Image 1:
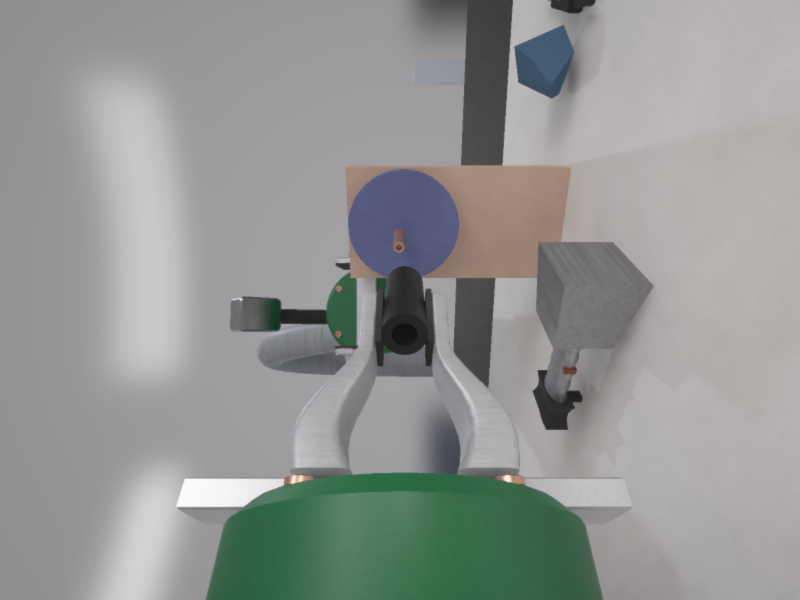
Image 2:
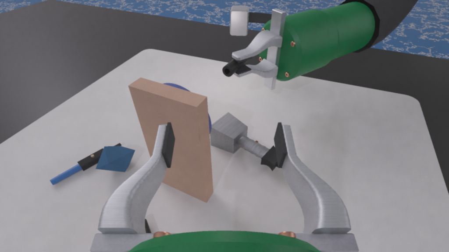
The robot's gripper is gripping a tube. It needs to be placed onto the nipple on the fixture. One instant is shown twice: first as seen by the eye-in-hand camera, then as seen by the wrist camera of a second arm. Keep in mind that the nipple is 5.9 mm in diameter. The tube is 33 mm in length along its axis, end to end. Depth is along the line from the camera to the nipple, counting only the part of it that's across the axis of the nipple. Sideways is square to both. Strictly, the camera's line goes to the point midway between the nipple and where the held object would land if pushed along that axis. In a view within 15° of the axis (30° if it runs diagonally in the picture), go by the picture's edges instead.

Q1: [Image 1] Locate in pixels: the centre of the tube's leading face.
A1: (404, 282)
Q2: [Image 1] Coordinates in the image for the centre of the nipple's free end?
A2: (398, 247)
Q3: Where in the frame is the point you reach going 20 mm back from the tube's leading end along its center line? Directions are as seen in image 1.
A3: (404, 311)
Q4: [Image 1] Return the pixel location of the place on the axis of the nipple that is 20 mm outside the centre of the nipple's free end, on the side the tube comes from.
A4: (398, 260)
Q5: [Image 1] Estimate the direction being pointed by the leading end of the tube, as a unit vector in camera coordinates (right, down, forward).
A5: [0.00, -0.41, 0.91]
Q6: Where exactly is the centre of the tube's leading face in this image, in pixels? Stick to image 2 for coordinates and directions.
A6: (227, 71)
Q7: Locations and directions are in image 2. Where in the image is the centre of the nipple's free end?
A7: (200, 98)
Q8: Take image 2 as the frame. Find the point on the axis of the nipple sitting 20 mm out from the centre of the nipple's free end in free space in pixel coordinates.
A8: (212, 86)
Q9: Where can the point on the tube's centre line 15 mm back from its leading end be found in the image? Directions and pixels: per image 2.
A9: (234, 65)
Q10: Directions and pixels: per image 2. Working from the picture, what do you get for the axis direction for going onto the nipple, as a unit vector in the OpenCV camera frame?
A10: [-0.45, 0.59, -0.67]
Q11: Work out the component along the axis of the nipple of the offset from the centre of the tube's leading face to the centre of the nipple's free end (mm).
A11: 52
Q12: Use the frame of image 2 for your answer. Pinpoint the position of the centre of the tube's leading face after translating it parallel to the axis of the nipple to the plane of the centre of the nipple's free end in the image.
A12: (198, 99)
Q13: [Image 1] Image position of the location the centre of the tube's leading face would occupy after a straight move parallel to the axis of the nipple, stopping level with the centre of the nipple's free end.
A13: (404, 242)
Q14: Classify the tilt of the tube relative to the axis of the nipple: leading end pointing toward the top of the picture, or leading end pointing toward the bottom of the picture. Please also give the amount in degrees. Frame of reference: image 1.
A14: 3° up
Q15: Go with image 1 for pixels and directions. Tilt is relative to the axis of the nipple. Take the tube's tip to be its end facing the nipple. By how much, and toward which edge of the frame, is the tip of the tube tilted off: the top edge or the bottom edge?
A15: 3° toward the top edge
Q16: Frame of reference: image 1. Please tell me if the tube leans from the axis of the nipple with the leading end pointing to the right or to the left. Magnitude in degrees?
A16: 0°
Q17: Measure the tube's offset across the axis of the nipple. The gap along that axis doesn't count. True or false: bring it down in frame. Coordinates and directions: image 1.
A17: True
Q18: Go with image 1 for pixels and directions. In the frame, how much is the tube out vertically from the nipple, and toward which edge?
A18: 2 mm, toward the top edge
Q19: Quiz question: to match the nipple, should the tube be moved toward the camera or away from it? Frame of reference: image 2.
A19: Toward it
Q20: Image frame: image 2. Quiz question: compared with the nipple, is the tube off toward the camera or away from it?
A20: Away from it
